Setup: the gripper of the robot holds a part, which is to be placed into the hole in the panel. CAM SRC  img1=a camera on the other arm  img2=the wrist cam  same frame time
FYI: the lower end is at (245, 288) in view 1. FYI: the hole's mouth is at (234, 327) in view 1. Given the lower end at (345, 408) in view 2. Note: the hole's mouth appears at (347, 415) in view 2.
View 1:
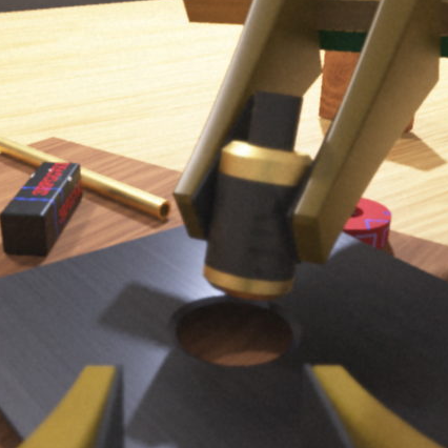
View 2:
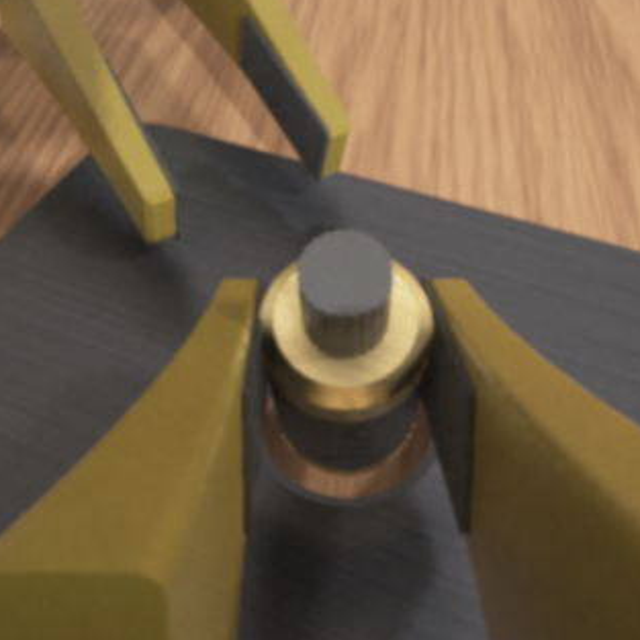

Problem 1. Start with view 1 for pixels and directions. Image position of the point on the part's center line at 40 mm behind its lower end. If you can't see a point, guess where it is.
(275, 120)

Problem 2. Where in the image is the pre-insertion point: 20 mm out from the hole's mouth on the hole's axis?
(237, 253)

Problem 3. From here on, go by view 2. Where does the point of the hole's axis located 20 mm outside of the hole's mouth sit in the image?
(346, 337)

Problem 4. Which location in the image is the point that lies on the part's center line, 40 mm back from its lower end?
(345, 294)

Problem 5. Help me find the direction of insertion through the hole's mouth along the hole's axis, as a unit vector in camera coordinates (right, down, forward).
[0.04, 0.76, 0.65]

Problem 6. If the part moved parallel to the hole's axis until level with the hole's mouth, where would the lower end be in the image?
(345, 439)

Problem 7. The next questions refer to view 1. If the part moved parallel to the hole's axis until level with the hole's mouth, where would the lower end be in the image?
(243, 319)

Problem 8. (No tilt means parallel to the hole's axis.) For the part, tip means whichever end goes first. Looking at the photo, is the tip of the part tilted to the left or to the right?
To the left.

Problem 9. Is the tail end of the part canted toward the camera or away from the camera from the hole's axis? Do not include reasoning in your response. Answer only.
away

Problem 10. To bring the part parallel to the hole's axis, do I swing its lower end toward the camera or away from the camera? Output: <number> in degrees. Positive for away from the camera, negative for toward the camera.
14.7

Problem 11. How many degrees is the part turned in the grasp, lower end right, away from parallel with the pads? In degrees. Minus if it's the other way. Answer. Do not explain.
-2.4

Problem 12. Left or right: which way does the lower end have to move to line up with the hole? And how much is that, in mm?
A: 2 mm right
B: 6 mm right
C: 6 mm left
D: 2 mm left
D

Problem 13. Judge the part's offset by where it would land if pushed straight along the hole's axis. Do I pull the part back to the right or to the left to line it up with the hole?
left

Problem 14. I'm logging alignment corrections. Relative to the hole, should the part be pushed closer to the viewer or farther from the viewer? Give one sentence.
It should be pushed closer to the viewer.
